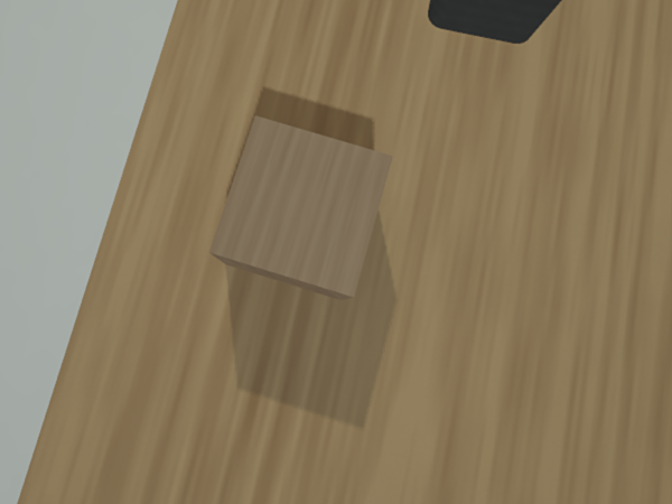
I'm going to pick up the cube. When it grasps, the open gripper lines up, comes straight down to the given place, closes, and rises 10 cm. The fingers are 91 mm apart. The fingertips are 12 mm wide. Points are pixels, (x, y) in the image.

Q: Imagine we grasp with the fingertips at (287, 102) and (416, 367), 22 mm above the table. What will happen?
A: It slips out as the fingers close.
